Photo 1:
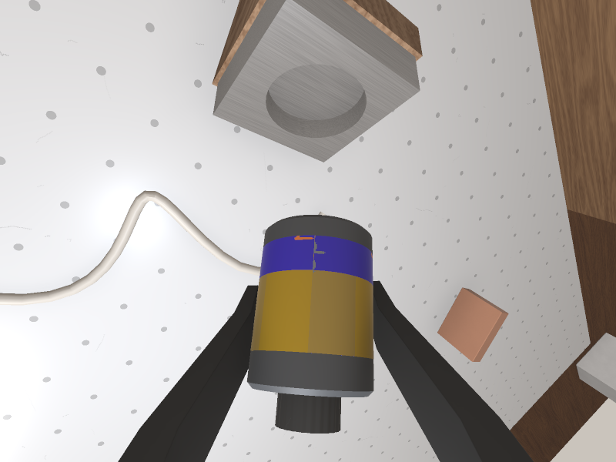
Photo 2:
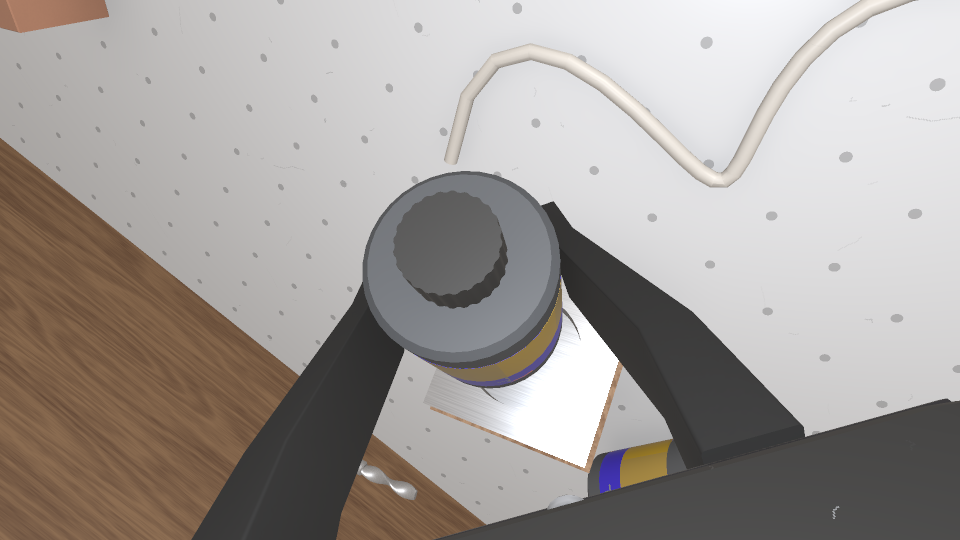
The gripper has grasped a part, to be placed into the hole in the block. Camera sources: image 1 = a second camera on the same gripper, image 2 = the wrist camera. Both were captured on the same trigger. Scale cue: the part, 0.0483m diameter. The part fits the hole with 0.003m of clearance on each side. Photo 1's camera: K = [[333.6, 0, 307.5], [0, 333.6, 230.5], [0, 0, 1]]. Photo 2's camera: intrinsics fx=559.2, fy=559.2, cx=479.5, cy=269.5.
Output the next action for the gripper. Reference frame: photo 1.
Swing the part's back end 2.7 deg right, pivoting on its leading end. Then guide it straight in.
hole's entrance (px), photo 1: (315, 106)
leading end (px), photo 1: (318, 235)
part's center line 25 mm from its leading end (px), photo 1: (315, 289)
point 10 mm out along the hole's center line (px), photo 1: (315, 120)
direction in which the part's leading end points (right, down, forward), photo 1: [0.06, -0.92, 0.38]
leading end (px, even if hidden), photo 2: (491, 317)
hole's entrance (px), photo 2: (523, 348)
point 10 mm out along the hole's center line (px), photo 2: (520, 345)
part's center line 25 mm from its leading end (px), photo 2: (481, 299)
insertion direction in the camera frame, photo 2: [0.19, 0.29, 0.94]
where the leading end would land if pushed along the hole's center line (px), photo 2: (519, 351)
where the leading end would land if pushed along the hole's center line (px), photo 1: (319, 105)
